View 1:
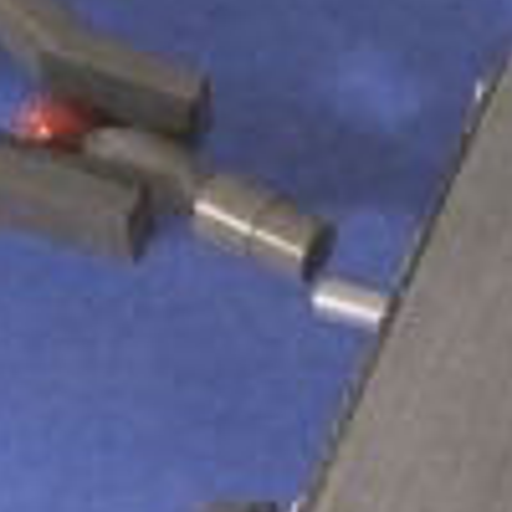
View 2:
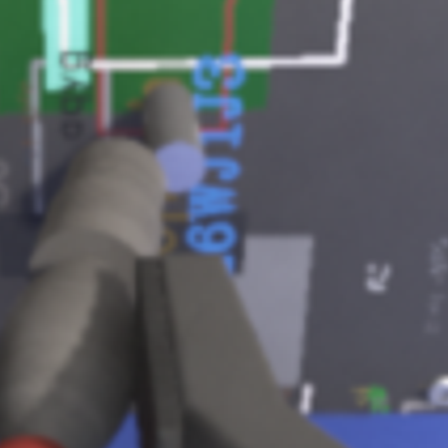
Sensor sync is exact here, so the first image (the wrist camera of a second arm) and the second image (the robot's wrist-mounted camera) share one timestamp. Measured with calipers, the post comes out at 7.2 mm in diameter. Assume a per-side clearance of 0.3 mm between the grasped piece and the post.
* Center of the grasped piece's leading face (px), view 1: [318, 253]
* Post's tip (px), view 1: [321, 295]
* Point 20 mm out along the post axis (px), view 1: [222, 266]
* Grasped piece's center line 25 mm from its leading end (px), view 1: [209, 200]
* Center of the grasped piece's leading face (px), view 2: [117, 181]
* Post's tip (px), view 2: [178, 167]
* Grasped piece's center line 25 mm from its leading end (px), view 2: [87, 288]
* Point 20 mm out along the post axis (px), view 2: [190, 250]
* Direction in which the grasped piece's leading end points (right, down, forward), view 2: [0.20, -0.50, 0.84]
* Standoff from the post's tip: 4 mm
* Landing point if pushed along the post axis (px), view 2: [116, 166]
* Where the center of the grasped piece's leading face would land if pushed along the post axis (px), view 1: [338, 258]
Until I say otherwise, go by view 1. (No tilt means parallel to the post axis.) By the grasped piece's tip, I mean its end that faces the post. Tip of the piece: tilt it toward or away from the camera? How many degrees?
Away, 4°
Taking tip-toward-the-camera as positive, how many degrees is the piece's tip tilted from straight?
4 degrees
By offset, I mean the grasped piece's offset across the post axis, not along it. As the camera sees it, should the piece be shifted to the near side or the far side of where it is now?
the near side
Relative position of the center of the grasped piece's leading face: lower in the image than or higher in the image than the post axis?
Higher
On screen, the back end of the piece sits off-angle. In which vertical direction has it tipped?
Up
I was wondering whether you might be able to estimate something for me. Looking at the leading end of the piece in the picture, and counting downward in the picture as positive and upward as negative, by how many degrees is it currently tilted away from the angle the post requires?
+9°
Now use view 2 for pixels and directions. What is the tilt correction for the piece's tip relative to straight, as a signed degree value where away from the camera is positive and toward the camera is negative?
-2°
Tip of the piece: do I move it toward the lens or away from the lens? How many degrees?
Toward the lens, 2°
